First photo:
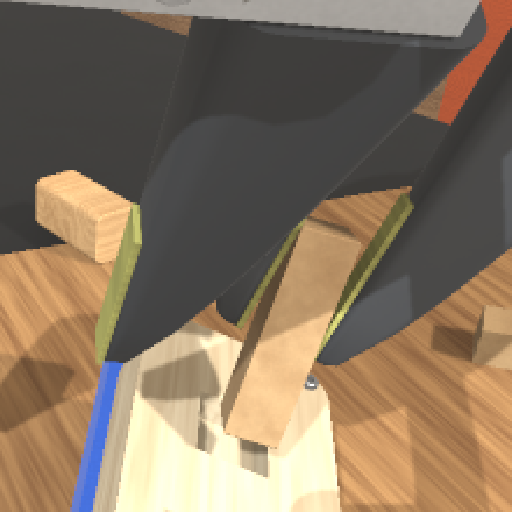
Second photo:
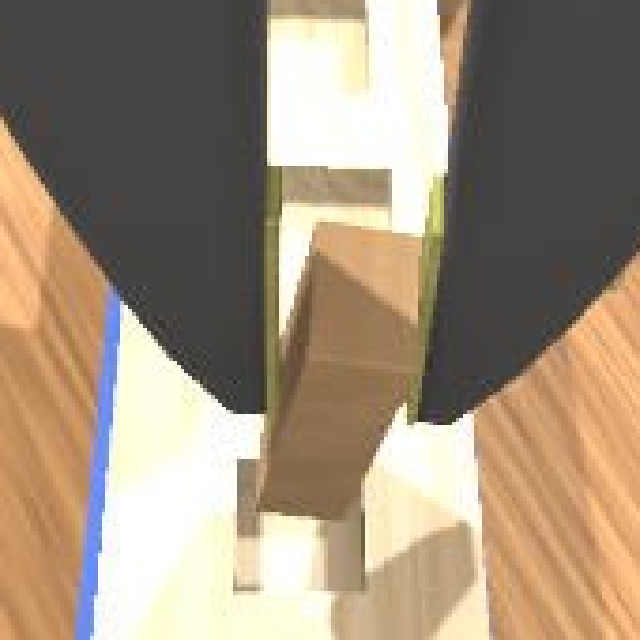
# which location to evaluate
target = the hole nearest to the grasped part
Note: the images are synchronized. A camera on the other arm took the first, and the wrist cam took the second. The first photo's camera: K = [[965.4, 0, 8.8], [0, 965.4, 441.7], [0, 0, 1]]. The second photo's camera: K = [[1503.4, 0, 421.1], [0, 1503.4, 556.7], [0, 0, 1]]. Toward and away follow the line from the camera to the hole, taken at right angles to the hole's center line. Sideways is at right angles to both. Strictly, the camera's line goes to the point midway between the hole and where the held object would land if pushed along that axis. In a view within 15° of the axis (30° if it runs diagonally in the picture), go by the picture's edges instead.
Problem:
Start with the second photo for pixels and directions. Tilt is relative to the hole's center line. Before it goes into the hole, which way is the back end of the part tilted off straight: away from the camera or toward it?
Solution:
The back end is tilted 15° toward the camera.
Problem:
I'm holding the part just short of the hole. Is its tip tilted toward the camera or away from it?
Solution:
Away from the camera.
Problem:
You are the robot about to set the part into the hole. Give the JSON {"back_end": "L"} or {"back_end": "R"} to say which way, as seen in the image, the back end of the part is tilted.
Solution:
{"back_end": "R"}
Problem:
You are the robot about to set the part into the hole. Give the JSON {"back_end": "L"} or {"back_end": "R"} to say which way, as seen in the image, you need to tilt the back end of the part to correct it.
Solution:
{"back_end": "L"}
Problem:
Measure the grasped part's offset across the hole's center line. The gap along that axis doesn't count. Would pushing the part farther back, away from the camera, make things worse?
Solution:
Yes
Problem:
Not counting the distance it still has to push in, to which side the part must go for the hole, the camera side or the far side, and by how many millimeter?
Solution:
To the camera side, 5 mm.
